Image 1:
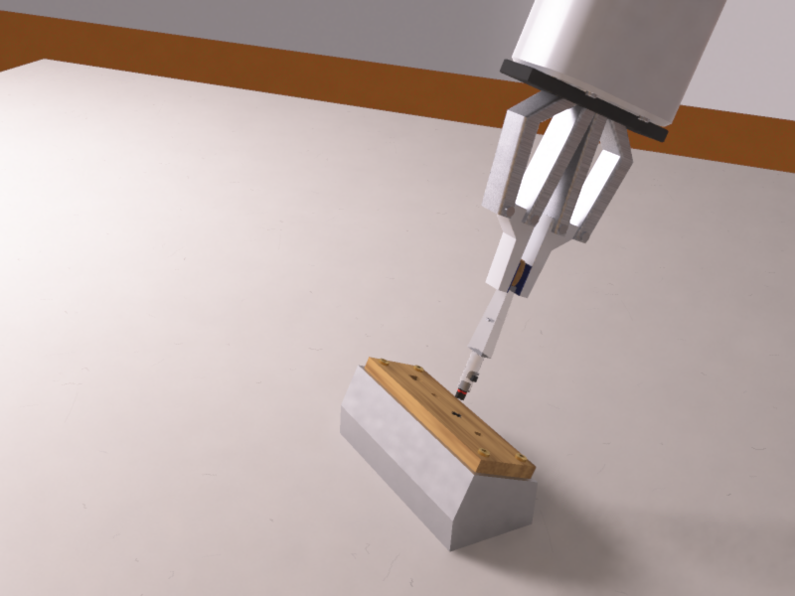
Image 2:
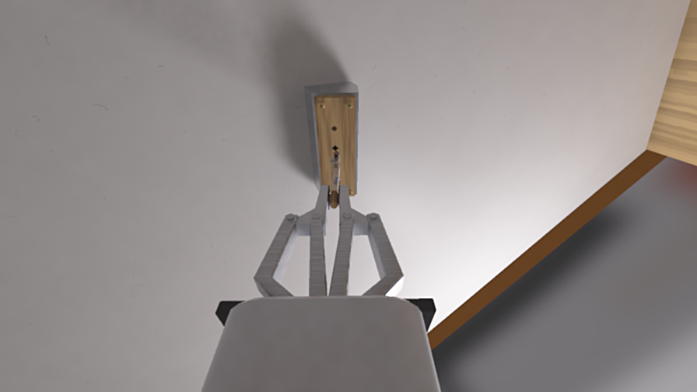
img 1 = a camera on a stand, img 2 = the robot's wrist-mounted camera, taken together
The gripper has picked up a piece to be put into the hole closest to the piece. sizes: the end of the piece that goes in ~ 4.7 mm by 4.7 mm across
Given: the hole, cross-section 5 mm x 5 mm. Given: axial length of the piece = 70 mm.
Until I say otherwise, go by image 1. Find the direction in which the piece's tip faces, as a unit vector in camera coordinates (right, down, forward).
[-0.37, 0.91, 0.19]
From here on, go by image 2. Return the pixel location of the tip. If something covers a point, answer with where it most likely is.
(336, 153)
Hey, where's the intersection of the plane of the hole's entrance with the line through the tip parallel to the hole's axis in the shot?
(336, 149)
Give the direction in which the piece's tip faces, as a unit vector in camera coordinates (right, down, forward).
[-0.01, -0.62, 0.78]
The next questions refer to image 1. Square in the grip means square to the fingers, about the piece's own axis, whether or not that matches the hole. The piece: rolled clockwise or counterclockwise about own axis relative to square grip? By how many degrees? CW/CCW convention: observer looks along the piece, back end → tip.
Hard to tell from this view: somewhere between 12.0° clockwise and 33.0° counterclockwise. I'd look again from closer, or from another side.
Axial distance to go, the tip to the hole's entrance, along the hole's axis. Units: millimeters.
7.7 mm
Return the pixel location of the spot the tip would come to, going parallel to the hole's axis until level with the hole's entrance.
(452, 412)
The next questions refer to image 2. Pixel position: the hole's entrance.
(335, 148)
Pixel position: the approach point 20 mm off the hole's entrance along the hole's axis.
(334, 158)
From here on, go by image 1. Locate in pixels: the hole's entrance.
(456, 414)
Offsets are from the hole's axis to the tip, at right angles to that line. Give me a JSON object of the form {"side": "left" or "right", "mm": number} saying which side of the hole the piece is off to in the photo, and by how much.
{"side": "left", "mm": 1.8}
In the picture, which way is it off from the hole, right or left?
left
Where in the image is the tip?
(459, 398)
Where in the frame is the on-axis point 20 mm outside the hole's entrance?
(473, 376)
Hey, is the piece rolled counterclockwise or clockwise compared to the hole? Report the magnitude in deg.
Unclear from this view: probably between 7.0° clockwise and 38.0° counterclockwise. A closer look or another angle would help.
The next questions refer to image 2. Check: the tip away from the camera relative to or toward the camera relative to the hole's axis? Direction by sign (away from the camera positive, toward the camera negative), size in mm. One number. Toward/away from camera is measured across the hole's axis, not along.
1.1
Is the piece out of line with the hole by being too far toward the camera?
No
